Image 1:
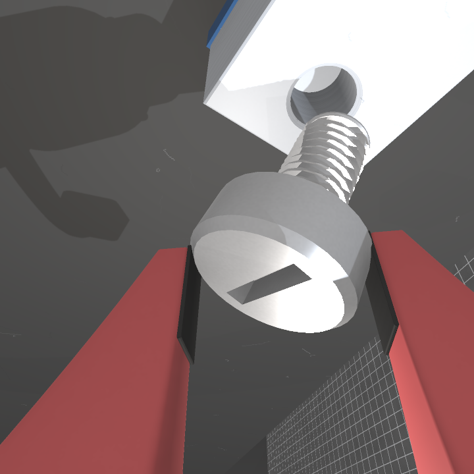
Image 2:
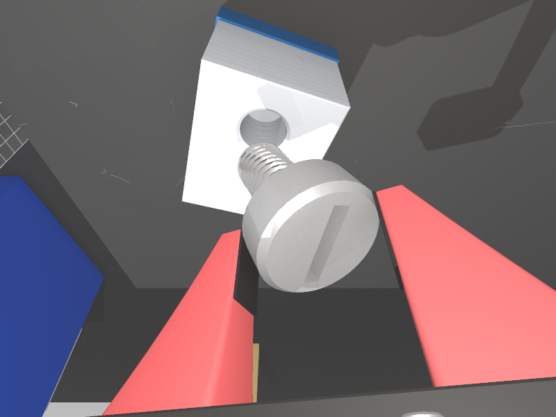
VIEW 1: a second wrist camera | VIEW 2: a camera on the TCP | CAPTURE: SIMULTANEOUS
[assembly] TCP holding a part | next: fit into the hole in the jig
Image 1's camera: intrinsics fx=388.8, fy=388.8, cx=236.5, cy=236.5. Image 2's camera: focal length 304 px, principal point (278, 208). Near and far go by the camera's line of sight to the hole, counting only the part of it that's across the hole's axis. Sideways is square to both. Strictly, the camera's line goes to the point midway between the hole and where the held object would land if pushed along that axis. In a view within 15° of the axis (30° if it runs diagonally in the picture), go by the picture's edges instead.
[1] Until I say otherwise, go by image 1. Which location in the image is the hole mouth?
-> (323, 100)

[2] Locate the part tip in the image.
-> (336, 140)

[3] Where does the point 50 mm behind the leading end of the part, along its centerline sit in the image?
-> (269, 275)

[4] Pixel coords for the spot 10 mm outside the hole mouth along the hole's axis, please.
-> (328, 116)

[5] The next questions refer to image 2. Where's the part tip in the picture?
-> (260, 164)

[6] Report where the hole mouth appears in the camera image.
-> (263, 133)

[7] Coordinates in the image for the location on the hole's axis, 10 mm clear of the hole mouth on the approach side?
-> (262, 146)

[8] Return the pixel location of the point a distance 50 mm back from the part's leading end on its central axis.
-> (320, 239)

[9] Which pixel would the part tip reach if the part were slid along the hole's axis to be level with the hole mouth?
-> (262, 132)

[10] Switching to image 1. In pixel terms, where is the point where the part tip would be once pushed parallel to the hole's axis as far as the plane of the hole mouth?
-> (324, 101)

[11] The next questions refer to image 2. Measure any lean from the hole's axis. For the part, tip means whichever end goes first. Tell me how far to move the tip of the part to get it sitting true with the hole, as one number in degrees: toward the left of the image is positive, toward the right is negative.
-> -21°

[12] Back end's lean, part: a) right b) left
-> a

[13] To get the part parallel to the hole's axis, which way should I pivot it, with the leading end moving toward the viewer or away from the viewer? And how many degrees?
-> Toward, 15°

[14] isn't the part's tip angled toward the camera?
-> no
